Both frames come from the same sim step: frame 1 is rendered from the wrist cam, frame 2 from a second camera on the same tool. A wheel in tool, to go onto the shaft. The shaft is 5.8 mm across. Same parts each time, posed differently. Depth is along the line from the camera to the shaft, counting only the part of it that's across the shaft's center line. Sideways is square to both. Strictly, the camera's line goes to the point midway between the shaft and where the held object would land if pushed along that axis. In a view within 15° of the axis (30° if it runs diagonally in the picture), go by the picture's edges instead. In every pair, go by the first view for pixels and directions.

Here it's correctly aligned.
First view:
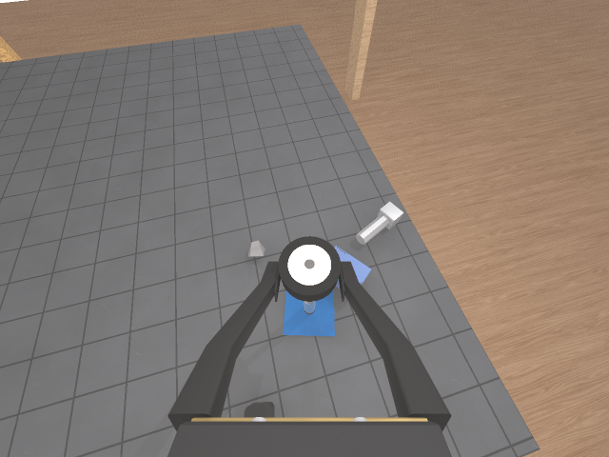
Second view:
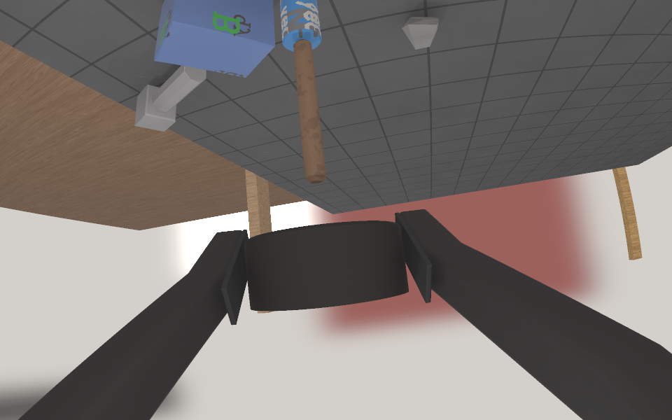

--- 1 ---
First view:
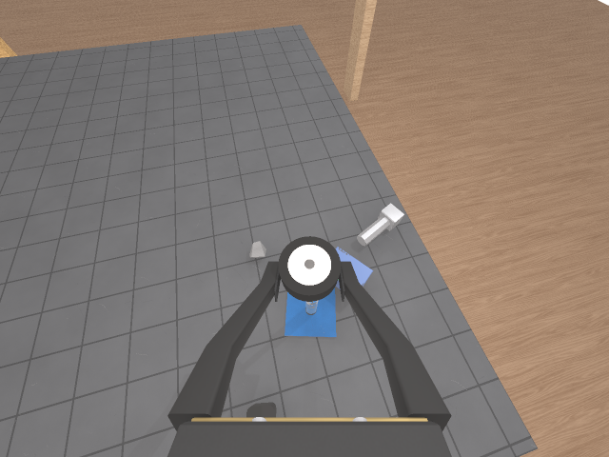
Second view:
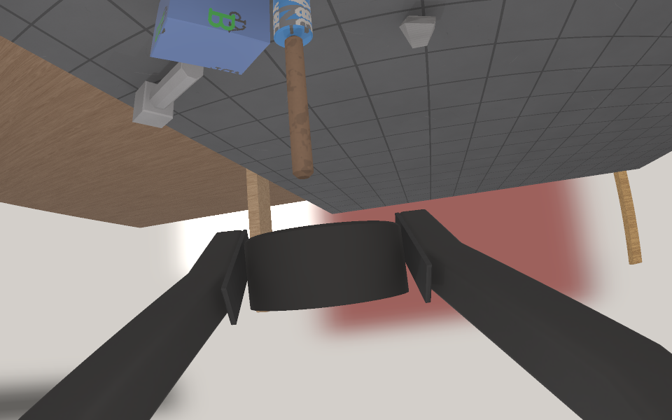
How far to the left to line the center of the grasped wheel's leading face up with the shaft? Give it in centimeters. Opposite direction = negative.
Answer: -0.4

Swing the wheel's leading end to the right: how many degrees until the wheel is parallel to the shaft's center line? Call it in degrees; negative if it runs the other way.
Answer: -1

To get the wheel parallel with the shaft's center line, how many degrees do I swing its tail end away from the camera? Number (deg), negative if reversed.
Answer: 0

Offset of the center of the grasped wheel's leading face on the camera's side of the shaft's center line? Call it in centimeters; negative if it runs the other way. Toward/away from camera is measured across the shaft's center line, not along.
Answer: 0.0
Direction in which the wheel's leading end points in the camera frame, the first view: [0.00, 0.49, 0.87]

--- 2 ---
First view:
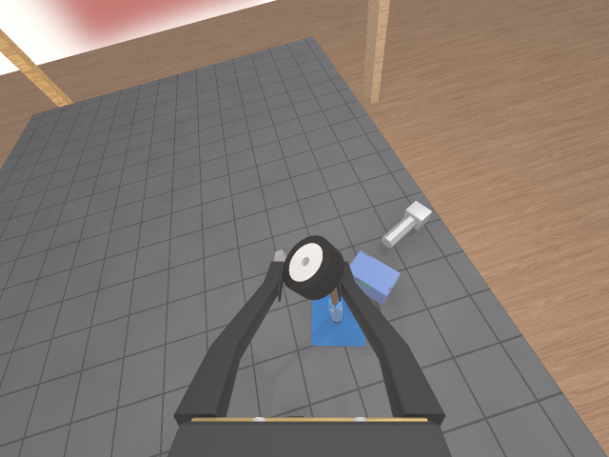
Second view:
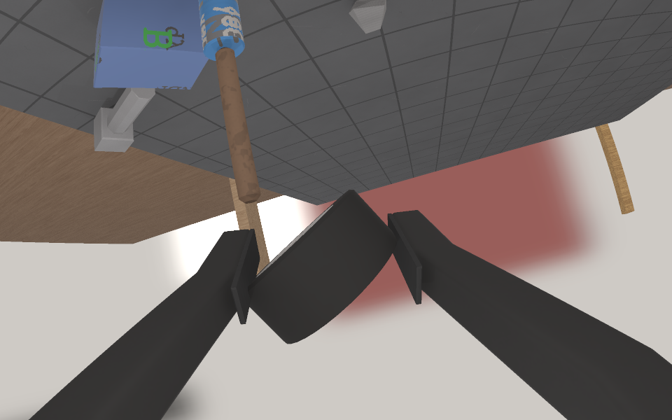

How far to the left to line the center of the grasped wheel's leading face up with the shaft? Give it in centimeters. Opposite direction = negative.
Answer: -0.7

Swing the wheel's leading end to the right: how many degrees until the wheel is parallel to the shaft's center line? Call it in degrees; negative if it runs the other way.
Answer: -28

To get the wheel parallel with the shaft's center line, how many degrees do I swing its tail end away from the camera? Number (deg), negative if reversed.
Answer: -14

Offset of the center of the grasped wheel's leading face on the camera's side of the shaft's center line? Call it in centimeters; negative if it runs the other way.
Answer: -0.8
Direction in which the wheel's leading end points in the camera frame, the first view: [0.60, 0.52, 0.61]

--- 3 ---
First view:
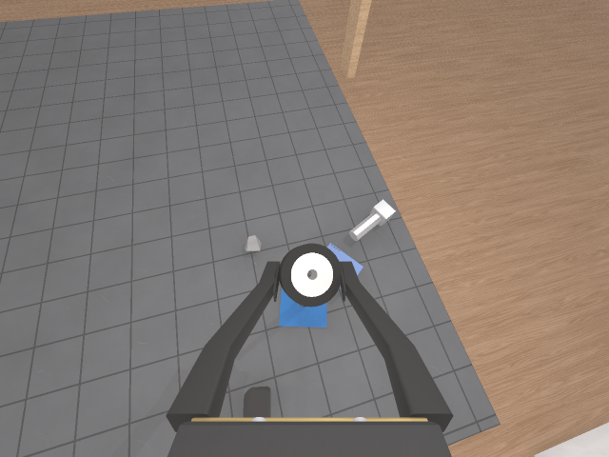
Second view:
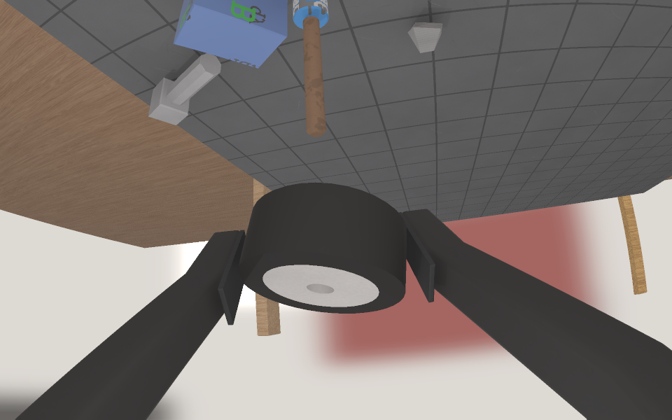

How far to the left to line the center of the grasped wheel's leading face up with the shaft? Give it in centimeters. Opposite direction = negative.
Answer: -0.2

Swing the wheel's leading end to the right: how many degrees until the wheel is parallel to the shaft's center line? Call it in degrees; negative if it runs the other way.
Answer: 10

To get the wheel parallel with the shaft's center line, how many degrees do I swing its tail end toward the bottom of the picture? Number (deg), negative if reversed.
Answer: -17

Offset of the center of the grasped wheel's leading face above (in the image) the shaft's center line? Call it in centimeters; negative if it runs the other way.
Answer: 0.1
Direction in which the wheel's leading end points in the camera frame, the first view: [-0.22, 0.12, 0.97]

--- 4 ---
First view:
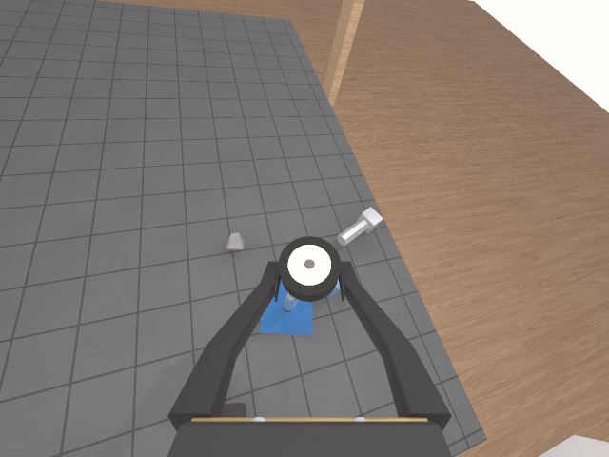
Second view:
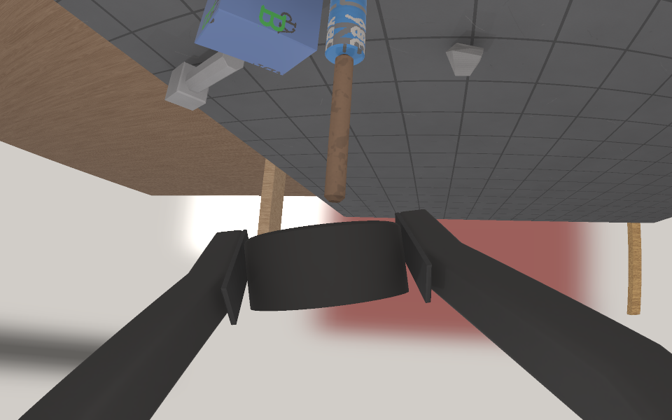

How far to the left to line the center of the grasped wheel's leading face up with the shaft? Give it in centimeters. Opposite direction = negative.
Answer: 0.3

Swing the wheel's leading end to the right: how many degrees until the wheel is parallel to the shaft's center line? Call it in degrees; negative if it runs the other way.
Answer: -9

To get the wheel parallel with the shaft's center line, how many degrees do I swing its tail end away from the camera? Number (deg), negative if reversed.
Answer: 5

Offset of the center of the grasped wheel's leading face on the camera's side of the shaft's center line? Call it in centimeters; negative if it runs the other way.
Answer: 0.0
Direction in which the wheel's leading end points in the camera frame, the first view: [0.00, 0.49, 0.87]
